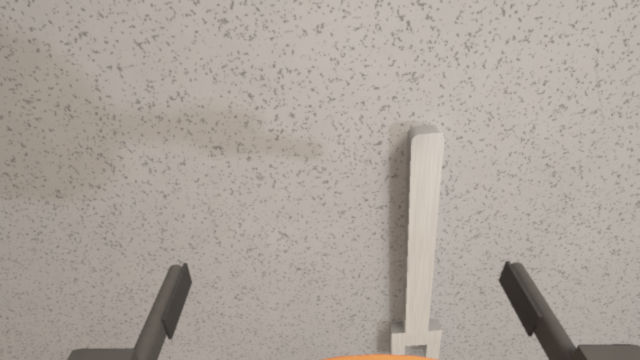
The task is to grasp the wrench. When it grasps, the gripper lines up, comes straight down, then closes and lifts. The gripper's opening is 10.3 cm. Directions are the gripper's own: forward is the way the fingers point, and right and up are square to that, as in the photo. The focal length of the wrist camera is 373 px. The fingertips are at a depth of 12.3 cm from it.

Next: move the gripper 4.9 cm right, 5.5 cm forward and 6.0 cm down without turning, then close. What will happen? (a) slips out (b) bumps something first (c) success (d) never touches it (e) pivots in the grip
c

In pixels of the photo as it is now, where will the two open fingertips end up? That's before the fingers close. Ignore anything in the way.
(331, 273) and (520, 272)

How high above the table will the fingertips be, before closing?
0.4 cm
